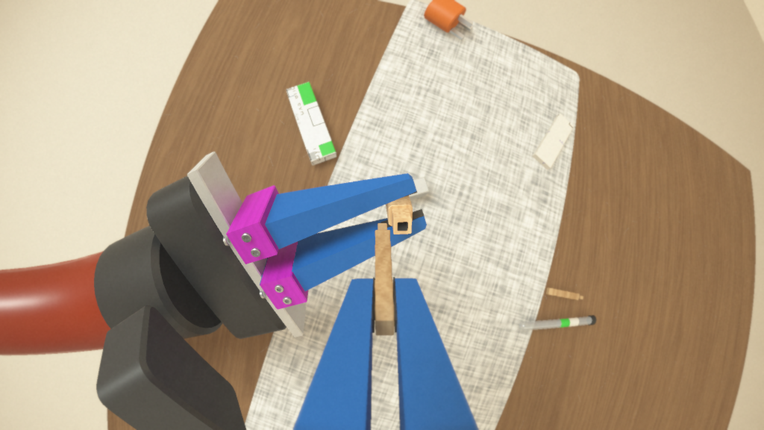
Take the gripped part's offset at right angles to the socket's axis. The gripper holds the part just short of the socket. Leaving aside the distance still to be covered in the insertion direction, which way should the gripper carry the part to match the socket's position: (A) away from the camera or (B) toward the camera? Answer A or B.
A

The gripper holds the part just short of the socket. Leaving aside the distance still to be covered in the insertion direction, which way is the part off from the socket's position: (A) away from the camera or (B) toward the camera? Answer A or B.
B

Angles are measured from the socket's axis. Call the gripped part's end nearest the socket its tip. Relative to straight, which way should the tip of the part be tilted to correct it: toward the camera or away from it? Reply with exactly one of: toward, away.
away

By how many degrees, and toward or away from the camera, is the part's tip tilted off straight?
2 degrees, toward the camera.

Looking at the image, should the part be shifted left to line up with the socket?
No

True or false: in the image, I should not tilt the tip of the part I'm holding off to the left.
False

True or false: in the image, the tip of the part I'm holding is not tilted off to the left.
True

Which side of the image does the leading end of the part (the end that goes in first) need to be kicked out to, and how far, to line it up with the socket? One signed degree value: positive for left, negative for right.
3°
